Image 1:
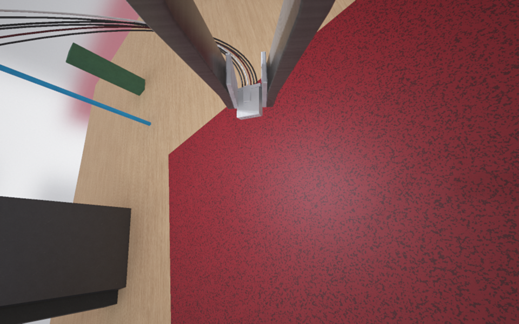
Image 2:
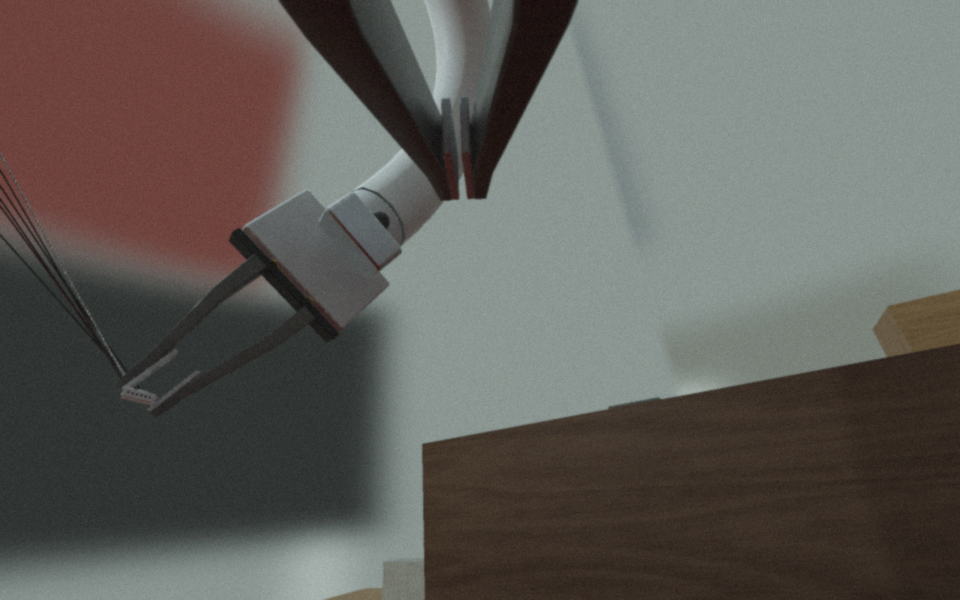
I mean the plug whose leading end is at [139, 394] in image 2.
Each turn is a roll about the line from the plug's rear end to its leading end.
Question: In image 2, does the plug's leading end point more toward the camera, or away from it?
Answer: toward
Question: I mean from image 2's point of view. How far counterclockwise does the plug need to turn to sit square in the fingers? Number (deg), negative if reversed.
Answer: -26
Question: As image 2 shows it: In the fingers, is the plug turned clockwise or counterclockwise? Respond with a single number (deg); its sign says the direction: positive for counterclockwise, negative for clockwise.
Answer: 26
